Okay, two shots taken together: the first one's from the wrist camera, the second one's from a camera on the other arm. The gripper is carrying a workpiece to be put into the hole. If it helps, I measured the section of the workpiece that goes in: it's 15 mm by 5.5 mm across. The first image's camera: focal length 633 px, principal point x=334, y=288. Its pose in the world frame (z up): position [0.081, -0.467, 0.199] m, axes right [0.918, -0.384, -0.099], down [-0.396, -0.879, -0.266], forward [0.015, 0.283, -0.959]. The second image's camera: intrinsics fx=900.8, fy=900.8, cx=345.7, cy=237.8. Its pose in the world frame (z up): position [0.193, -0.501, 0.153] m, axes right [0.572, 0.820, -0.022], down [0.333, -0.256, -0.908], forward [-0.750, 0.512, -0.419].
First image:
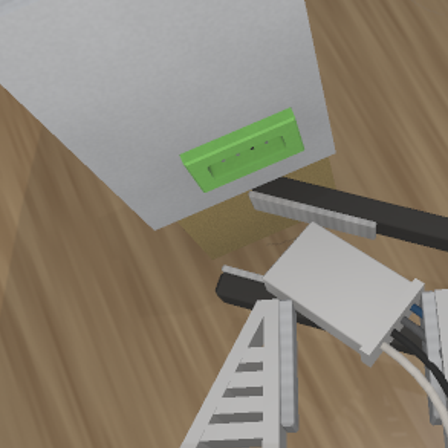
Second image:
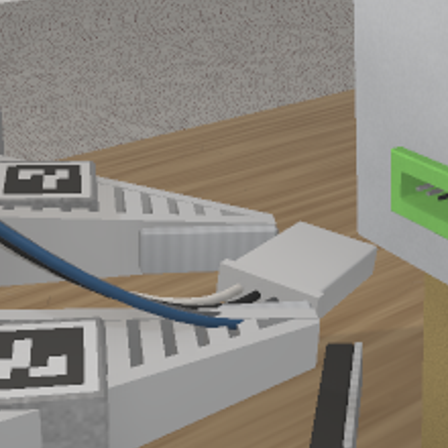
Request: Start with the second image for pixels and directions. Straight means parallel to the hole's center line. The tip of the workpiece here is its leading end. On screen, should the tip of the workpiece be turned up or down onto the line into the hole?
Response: down
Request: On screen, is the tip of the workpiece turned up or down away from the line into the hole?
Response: up
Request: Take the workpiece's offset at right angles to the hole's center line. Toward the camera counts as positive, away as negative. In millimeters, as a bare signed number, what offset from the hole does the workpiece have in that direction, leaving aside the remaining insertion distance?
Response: -2.0
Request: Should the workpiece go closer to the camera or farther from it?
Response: Closer
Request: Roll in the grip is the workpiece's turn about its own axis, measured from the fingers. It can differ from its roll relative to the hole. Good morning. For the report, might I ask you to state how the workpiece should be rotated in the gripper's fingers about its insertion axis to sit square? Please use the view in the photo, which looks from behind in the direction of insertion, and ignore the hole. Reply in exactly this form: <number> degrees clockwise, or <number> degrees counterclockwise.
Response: 3.3 degrees clockwise
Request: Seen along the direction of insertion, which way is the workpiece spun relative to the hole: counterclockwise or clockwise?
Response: It's spun clockwise.
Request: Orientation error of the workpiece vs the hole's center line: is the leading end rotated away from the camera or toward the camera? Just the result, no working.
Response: Away
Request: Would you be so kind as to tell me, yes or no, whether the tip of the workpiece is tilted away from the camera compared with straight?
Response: Yes
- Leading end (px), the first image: x=289, y=255
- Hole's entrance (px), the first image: x=247, y=158
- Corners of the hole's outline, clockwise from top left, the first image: x=206, y=166, x=282, y=134, x=287, y=149, x=215, y=180
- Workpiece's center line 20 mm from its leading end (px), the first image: x=374, y=310
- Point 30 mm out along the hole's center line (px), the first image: x=305, y=296
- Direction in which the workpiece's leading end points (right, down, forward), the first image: [-0.79, -0.51, 0.34]
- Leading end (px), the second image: x=335, y=247
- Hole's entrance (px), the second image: x=427, y=198
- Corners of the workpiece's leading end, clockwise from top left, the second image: x=299, y=220, x=378, y=246, x=372, y=275, x=294, y=248
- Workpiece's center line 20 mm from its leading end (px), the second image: x=281, y=287
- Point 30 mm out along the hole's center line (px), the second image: x=285, y=240
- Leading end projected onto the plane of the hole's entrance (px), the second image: x=426, y=218
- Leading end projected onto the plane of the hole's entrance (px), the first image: x=252, y=167
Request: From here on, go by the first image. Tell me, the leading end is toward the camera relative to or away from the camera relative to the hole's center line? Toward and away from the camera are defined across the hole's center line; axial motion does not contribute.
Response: Away
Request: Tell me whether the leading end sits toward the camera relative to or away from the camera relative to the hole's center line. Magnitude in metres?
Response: Away, 0.0041 m
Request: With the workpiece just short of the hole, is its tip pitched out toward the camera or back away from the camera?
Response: Back away from the camera
